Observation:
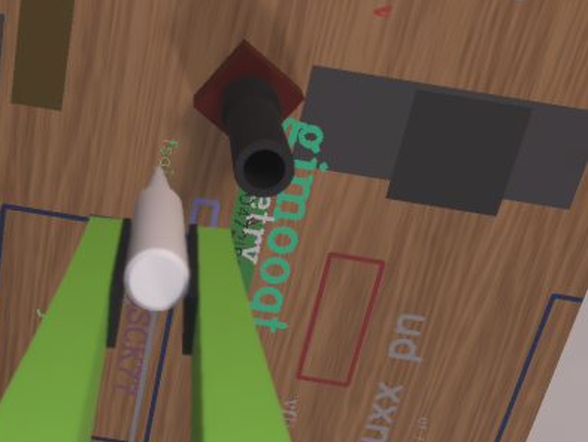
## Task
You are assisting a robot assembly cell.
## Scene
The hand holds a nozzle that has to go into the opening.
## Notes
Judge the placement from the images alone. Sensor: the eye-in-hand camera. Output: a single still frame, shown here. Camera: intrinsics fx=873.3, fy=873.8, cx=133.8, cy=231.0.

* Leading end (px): (158, 169)
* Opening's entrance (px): (264, 169)
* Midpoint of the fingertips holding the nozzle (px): (158, 247)
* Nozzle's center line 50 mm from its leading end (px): (158, 206)
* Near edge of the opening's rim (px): (263, 149)
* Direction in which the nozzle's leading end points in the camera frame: [0.03, -0.25, 0.97]
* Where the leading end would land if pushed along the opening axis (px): (159, 163)
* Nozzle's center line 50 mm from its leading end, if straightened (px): (151, 234)
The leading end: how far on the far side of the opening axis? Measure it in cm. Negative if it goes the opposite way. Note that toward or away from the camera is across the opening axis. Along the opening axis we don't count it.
-0.44
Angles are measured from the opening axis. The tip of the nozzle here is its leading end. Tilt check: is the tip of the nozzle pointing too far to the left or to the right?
left
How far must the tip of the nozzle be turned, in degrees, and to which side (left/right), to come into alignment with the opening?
3 degrees, right
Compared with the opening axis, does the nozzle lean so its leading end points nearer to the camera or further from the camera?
Further
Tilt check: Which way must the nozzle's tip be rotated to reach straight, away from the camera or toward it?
The tip must be rotated 8° toward the camera.
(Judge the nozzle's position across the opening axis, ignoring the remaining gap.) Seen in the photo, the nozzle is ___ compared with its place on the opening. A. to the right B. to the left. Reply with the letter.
B
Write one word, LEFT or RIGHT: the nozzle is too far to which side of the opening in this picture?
LEFT
